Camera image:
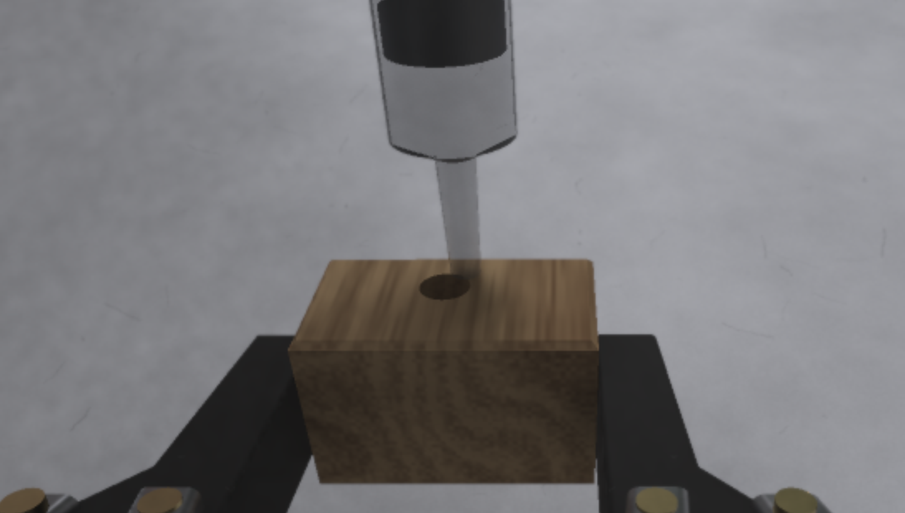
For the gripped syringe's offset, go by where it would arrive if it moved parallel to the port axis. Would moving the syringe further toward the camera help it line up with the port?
Yes
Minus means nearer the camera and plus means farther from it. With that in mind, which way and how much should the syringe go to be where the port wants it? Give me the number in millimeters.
-3 mm
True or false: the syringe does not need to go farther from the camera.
True
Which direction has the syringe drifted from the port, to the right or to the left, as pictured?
It has drifted to the right.
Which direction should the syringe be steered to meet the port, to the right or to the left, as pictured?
It should be steered to the left.
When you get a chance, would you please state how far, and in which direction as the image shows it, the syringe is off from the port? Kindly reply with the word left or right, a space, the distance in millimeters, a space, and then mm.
right 3 mm
